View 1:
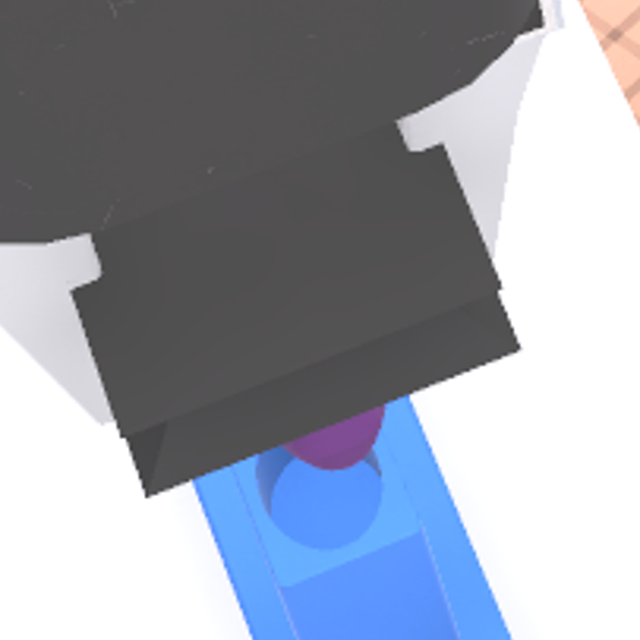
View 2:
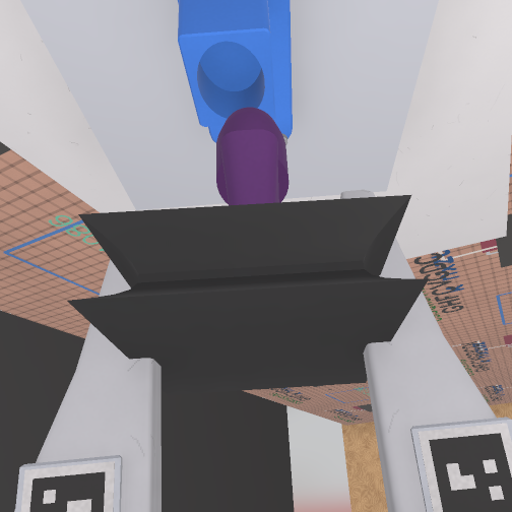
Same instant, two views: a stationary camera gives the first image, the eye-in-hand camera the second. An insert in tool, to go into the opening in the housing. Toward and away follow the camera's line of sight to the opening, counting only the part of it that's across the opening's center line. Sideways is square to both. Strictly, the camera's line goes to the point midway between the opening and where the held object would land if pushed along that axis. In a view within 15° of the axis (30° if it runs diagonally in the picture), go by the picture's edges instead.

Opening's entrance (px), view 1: [319, 478]
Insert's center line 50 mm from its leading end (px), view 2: [260, 345]
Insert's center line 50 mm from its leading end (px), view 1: [249, 192]
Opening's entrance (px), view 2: [231, 84]

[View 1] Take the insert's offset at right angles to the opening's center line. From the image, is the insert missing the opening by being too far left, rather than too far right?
No

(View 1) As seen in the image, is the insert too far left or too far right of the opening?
Too far right
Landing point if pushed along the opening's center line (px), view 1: [350, 475]

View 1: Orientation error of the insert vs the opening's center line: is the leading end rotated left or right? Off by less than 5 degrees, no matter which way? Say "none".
none
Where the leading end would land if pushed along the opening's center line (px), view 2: [248, 88]
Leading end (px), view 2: [251, 138]
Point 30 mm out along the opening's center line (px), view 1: [274, 354]
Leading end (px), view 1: [328, 411]
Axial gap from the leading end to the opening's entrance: 1.59 cm

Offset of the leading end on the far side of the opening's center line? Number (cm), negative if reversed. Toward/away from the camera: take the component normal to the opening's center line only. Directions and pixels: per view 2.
0.13

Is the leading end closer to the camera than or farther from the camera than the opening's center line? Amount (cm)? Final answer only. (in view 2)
Farther, 0.13 cm
